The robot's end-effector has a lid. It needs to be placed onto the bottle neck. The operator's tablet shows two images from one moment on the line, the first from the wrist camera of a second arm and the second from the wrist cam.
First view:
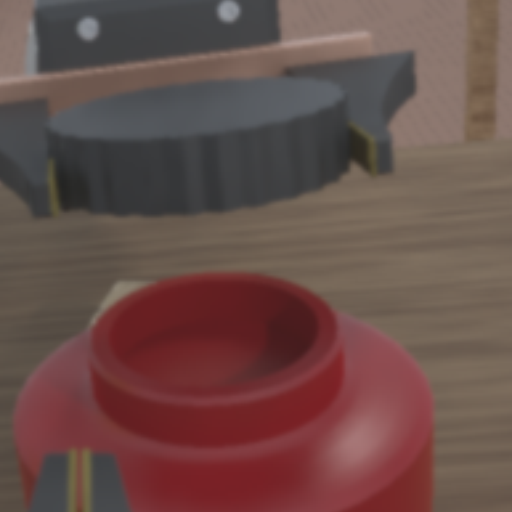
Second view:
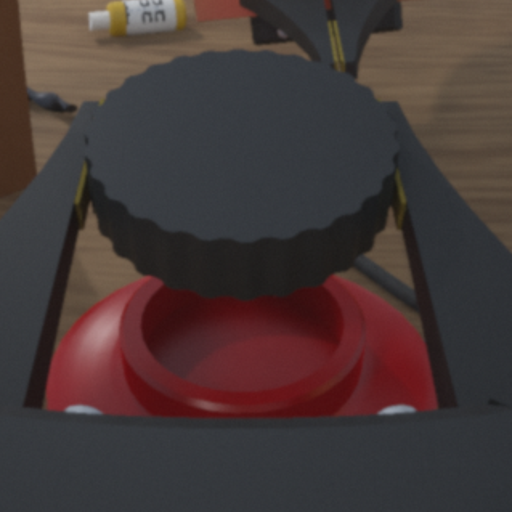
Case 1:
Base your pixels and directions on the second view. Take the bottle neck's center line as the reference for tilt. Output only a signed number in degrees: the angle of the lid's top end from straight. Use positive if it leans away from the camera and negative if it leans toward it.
-9
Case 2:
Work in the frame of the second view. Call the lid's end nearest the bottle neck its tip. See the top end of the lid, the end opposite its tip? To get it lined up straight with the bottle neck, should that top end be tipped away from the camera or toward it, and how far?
Away from the camera, 9 degrees.
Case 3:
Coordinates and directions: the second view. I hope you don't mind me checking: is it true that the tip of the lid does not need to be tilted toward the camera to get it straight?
No
